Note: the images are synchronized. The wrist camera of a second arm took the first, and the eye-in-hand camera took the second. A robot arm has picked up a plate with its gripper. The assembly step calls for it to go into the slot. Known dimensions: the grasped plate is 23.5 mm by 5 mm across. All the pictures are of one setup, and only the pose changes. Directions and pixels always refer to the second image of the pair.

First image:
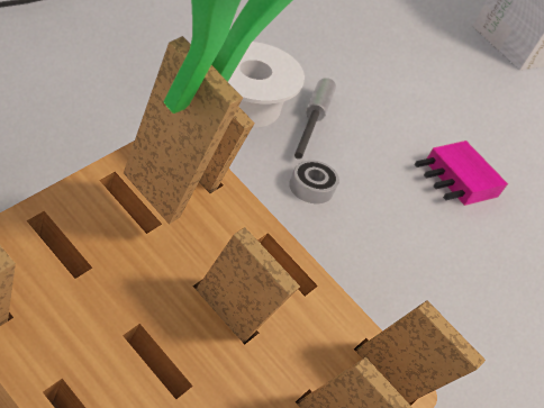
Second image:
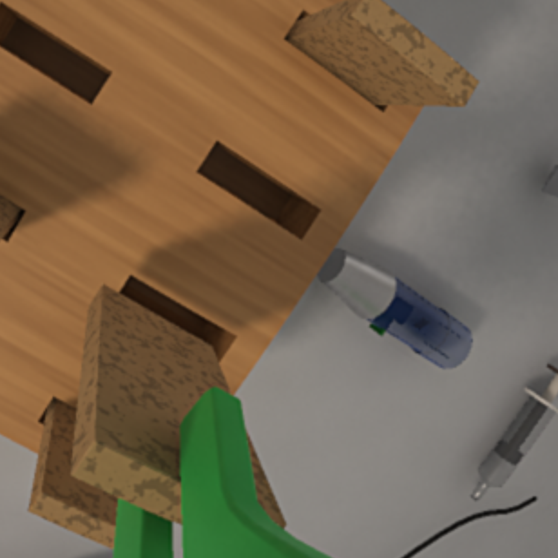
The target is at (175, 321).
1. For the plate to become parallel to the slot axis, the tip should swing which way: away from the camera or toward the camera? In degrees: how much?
0 degrees
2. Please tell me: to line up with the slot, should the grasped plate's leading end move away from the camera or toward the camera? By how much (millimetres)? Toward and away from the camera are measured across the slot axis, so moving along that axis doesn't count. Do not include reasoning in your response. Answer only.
4.2 mm away
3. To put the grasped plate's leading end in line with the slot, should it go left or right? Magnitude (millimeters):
4.8 mm right
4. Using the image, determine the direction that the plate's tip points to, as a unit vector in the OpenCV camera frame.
[-0.16, -0.16, 0.97]

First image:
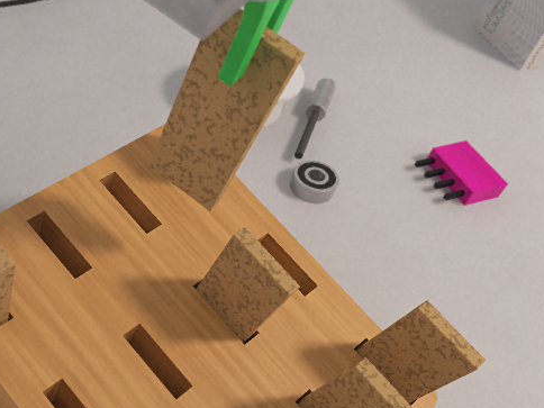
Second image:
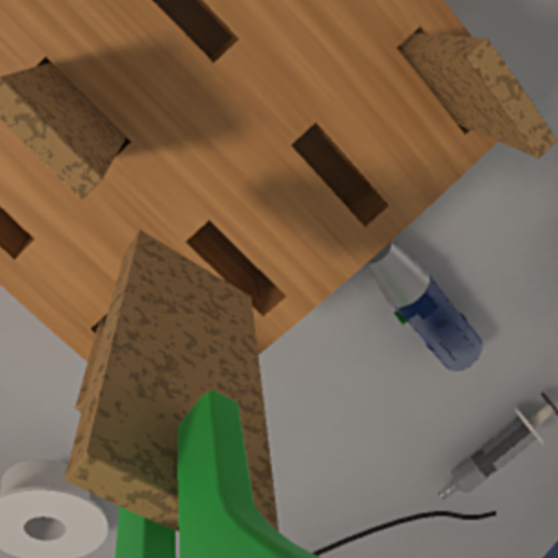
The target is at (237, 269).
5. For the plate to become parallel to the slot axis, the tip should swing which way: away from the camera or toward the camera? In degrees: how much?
5 degrees away
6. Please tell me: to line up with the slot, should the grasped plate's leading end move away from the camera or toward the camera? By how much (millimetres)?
11.6 mm away
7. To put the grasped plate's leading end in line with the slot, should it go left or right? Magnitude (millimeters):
9.5 mm right
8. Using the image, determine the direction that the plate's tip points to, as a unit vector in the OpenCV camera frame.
[-0.01, -0.36, 0.93]

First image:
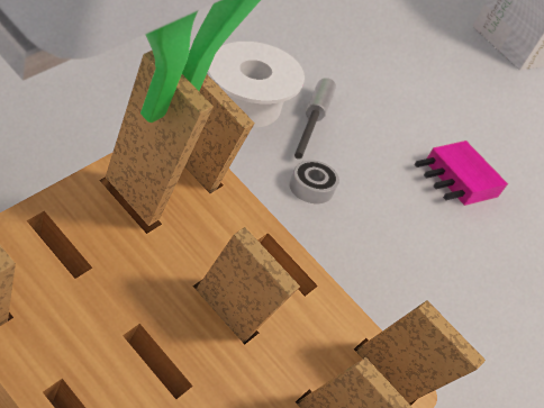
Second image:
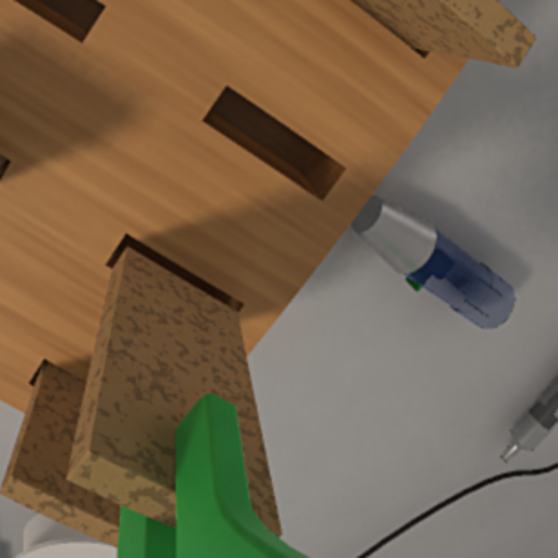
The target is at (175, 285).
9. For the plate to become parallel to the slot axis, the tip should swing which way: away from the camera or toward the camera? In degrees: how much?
0 degrees
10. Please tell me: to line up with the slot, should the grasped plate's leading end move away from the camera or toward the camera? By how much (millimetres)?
0.0 mm
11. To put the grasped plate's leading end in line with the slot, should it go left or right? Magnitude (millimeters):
0.0 mm
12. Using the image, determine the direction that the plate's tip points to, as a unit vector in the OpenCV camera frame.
[-0.06, -0.30, 0.95]

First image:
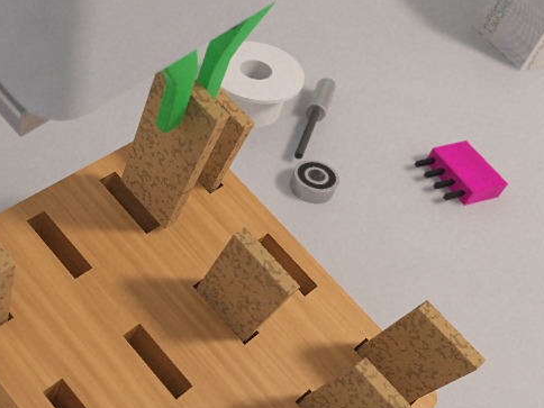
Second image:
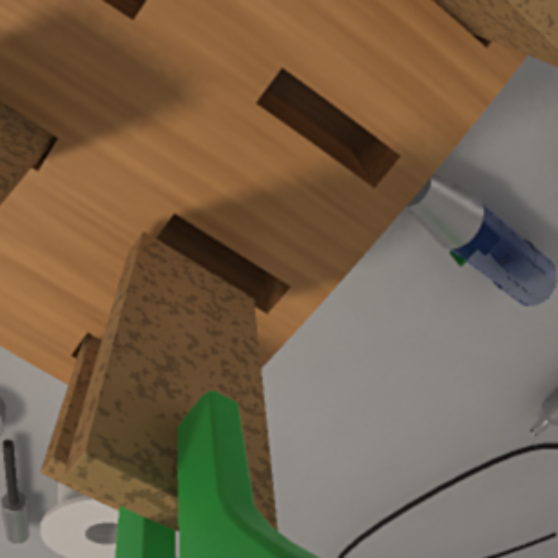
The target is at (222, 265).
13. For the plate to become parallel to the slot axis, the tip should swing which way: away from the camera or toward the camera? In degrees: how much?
2 degrees toward
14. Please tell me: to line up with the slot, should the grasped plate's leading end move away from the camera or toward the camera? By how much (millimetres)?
0.7 mm toward
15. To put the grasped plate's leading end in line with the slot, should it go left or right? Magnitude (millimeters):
5.4 mm right
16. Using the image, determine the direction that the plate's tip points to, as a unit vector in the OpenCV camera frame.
[0.00, -0.36, 0.93]

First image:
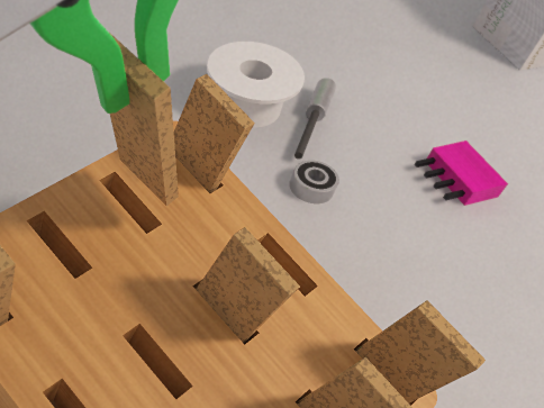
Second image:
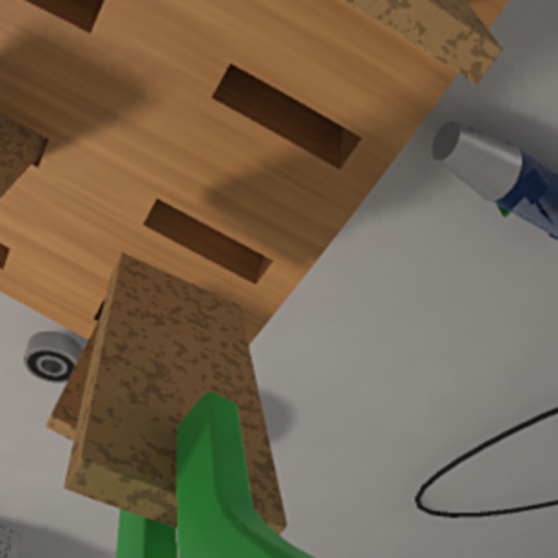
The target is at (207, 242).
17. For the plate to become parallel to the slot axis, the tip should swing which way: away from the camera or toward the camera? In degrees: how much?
18 degrees toward
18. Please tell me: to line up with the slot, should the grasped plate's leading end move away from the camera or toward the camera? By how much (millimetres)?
1.5 mm toward
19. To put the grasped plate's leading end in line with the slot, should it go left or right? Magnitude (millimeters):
2.4 mm right
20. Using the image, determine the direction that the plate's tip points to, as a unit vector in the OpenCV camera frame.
[-0.06, -0.30, 0.95]

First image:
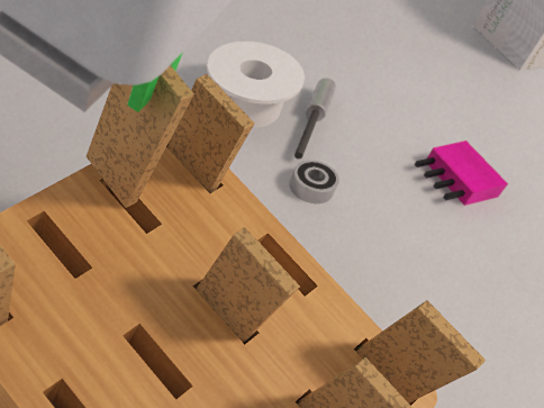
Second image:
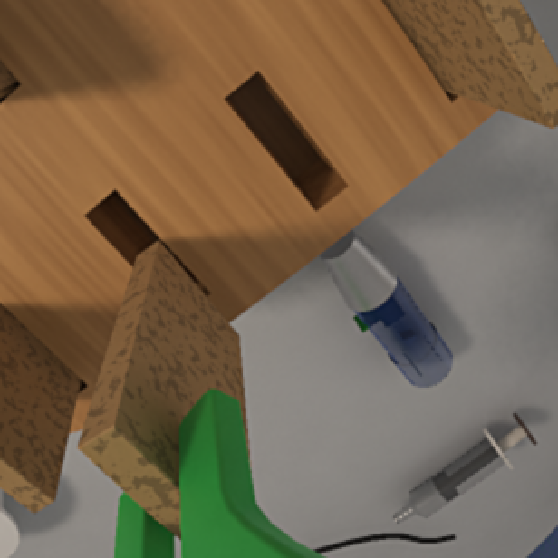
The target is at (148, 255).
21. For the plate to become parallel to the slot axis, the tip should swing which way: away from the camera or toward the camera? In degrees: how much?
2 degrees toward
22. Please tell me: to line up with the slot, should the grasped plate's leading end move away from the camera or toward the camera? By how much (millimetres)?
7.5 mm toward
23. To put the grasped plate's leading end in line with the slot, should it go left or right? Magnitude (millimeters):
7.3 mm left
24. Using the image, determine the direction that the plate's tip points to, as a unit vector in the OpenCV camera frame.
[-0.01, -0.27, 0.96]
